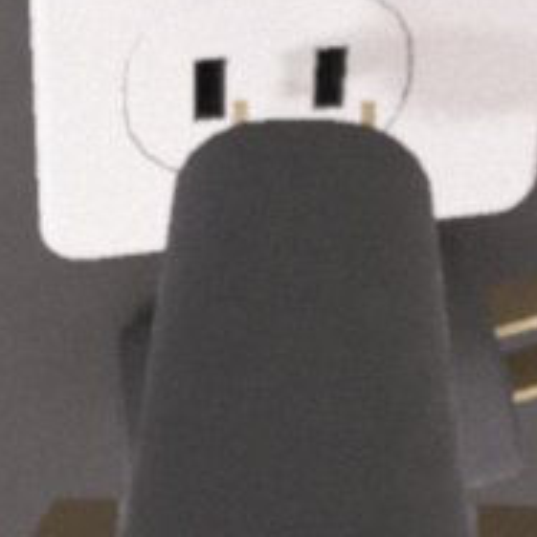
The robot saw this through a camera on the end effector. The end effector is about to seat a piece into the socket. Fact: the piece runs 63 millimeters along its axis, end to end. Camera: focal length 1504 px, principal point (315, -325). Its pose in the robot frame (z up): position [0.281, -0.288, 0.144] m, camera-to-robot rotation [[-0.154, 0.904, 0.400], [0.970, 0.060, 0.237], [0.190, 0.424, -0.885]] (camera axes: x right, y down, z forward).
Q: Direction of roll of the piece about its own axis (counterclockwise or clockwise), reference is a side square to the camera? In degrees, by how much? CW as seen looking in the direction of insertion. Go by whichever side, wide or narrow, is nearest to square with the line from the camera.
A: 0 degrees
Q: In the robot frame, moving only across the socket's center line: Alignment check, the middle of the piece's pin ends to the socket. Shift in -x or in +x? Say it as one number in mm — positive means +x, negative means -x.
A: 0
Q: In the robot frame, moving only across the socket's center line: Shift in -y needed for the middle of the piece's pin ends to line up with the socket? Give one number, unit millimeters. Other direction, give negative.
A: 2
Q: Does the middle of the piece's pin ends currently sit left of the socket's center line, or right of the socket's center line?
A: Right
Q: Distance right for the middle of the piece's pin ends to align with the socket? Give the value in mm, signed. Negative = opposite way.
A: -2
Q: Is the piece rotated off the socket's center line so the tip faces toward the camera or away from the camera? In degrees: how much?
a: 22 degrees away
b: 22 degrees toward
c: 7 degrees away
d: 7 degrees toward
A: c
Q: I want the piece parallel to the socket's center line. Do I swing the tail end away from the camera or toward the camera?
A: Away
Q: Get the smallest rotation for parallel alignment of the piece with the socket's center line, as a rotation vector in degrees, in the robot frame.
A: [-12, 3, 0]
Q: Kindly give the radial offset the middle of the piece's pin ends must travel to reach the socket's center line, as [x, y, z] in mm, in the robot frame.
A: [0.3, -2.4, 0.0]
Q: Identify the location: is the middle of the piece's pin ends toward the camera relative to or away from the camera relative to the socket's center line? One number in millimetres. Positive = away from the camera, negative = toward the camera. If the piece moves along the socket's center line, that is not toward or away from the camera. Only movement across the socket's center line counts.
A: 1
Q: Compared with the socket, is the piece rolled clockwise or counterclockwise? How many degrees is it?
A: Counterclockwise, 1 degree
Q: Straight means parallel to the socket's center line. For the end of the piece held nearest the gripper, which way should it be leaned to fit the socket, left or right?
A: right
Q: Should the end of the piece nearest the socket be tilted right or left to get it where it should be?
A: left
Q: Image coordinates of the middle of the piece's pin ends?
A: (304, 123)
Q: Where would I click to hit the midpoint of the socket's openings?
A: (270, 84)
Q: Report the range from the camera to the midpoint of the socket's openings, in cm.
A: 16.2 cm
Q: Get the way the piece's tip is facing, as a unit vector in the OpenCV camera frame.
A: [0.00, -0.35, 0.94]
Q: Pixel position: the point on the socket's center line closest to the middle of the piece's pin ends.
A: (280, 126)
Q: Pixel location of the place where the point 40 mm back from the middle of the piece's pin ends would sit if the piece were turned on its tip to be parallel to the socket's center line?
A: (399, 480)
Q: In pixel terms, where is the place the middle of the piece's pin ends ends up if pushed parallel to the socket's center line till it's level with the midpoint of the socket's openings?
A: (292, 81)
